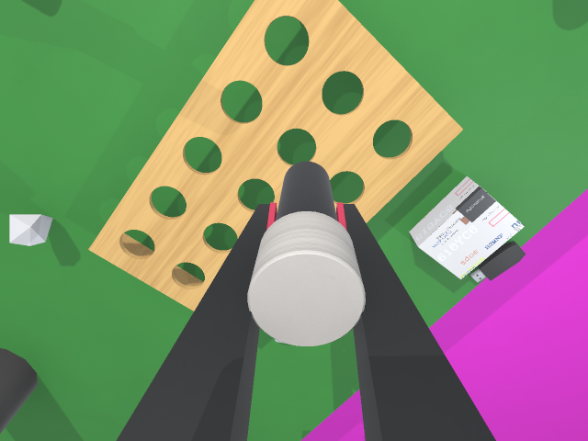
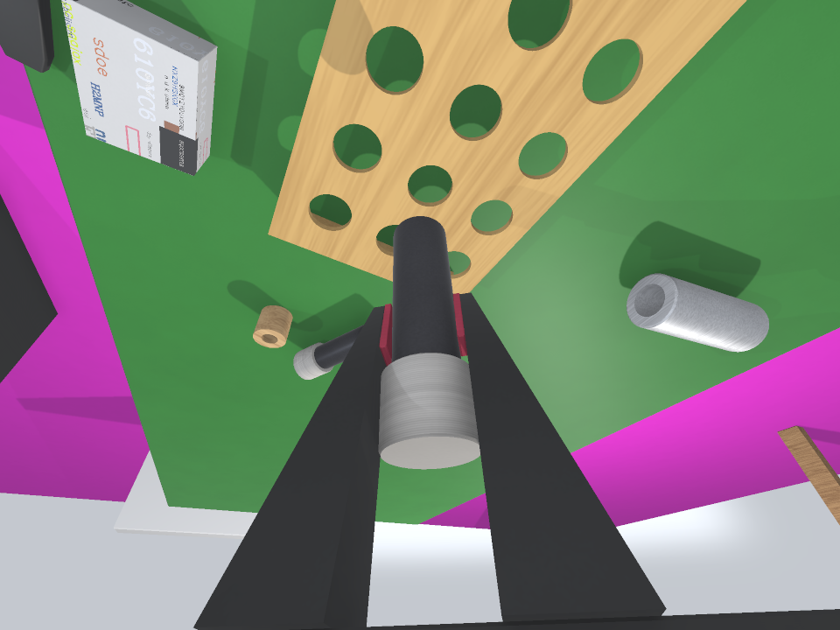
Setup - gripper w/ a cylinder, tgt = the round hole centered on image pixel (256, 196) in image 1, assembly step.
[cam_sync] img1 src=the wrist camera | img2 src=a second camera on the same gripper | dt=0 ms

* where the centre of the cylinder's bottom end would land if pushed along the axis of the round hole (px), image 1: (305, 156)
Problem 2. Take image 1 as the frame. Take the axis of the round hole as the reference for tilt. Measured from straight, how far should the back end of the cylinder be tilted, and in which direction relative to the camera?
2°, away from the camera
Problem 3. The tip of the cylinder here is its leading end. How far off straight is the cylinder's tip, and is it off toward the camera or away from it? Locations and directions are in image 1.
2°, away from the camera
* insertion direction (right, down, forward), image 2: [-0.01, -0.76, 0.64]
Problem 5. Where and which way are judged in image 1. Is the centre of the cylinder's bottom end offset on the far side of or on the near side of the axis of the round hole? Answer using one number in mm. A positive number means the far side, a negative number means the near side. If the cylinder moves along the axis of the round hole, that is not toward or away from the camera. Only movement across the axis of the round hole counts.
-25.5
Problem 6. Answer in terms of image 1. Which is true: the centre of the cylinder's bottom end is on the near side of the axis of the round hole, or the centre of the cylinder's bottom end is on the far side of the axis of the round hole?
near side
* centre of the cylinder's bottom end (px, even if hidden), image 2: (419, 234)
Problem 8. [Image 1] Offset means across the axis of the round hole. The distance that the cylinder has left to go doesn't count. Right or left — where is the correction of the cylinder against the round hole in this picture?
Left
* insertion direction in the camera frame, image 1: [0.00, -0.44, 0.90]
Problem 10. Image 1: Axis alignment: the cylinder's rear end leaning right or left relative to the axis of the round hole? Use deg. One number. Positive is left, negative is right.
1
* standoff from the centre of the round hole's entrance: 37.2 mm
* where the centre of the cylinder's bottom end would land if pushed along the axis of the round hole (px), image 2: (418, 180)
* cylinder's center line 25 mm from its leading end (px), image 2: (422, 286)
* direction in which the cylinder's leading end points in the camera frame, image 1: [0.01, -0.41, 0.91]
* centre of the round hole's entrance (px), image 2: (475, 114)
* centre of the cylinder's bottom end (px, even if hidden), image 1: (306, 182)
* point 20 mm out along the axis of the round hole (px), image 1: (251, 212)
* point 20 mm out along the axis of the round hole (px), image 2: (482, 138)
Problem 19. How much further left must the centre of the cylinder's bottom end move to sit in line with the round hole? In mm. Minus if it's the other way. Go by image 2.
-25.4
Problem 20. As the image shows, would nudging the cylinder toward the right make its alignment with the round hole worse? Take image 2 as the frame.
No
